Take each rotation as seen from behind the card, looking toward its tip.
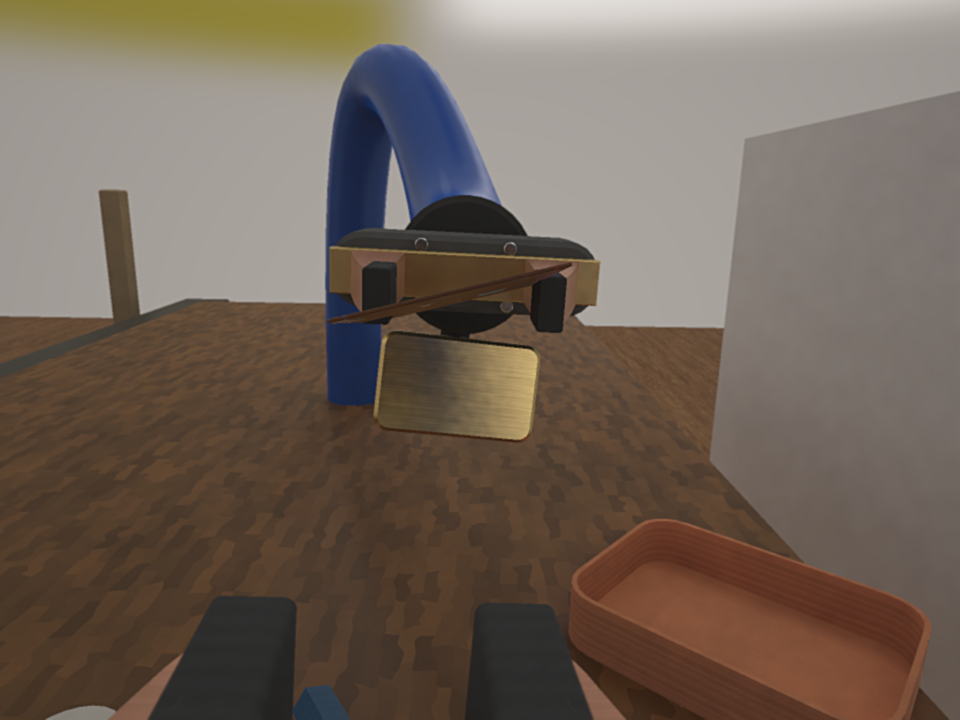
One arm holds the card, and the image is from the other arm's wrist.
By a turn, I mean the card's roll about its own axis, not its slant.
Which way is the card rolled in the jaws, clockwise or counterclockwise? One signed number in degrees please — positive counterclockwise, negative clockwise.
-16
